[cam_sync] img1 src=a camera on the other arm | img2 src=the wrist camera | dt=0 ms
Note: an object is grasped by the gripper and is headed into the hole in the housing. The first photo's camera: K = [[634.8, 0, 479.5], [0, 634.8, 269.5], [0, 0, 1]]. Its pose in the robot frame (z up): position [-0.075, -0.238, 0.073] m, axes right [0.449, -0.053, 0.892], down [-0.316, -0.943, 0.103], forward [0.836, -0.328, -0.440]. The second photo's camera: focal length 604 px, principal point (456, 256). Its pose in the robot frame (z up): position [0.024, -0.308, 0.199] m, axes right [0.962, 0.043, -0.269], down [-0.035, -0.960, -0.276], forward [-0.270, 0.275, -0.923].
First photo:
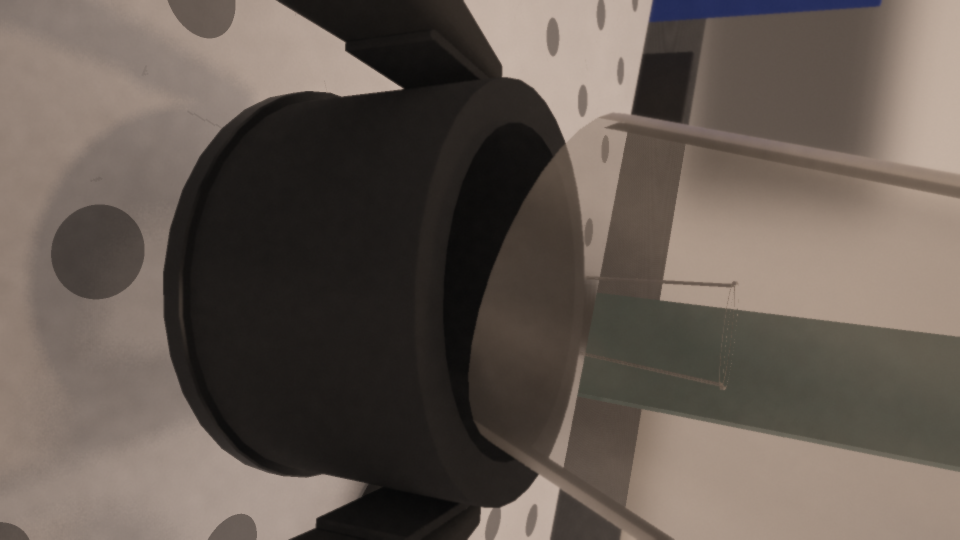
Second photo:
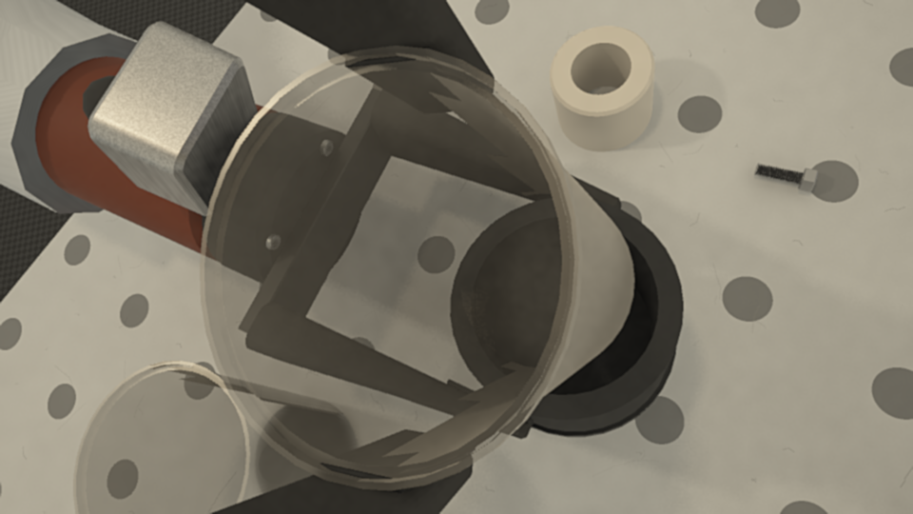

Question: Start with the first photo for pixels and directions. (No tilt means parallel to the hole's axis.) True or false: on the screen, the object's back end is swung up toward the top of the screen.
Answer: False
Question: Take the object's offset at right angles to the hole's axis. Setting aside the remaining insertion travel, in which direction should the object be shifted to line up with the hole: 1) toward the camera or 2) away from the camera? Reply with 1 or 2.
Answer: 2
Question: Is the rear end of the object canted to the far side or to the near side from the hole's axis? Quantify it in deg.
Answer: near side, 4°
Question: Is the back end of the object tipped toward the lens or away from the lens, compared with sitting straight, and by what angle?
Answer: Toward the lens, 4°
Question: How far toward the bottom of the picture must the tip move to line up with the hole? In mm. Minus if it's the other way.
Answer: 1.1
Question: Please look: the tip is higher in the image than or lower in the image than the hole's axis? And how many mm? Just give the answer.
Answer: higher, 1.1 mm
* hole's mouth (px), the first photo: (524, 291)
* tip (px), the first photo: (572, 285)
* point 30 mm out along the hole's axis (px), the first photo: (737, 300)
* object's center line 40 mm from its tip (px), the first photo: (899, 418)
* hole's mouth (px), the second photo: (561, 301)
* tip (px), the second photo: (540, 280)
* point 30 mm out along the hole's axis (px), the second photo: (550, 263)
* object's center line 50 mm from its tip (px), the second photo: (462, 272)
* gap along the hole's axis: 9.3 mm
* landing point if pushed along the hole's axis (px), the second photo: (544, 290)
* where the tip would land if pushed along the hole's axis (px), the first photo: (510, 283)
